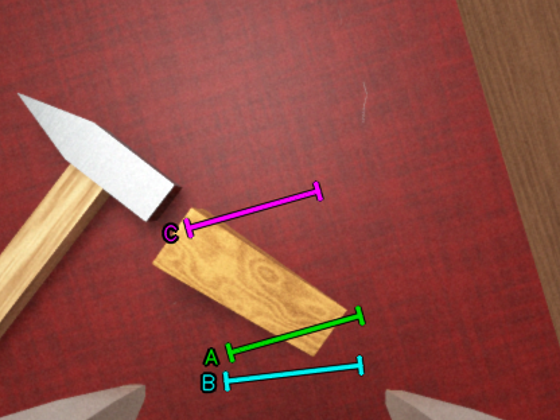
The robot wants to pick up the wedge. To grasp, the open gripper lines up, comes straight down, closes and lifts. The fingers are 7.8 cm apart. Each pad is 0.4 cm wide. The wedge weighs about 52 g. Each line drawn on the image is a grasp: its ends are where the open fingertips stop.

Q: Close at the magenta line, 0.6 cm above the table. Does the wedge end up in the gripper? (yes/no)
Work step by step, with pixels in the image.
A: Open fingertips: (188, 228) and (318, 191)
Way in: a finger hits the wedge at (172, 234).
Answer: no
